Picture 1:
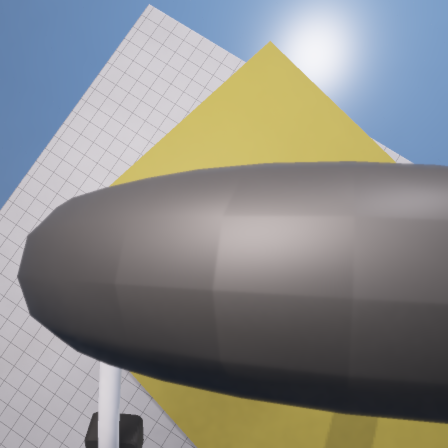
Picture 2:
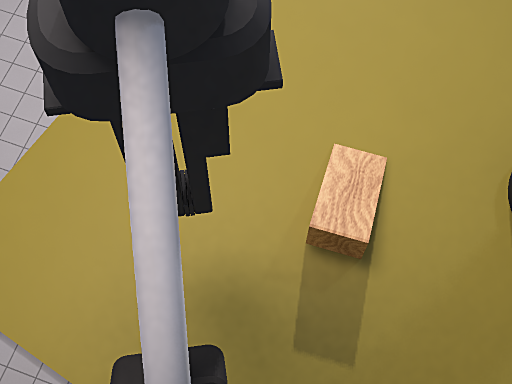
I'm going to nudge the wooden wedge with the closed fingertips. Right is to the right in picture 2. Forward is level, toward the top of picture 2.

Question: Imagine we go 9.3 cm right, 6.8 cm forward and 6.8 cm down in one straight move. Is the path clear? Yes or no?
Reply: Yes
